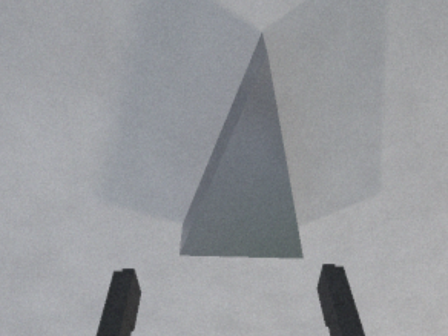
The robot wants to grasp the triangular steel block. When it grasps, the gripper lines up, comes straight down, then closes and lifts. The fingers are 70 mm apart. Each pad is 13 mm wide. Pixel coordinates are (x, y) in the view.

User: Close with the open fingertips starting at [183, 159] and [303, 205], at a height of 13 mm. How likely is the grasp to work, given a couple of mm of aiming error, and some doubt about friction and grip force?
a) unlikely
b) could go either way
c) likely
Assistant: b
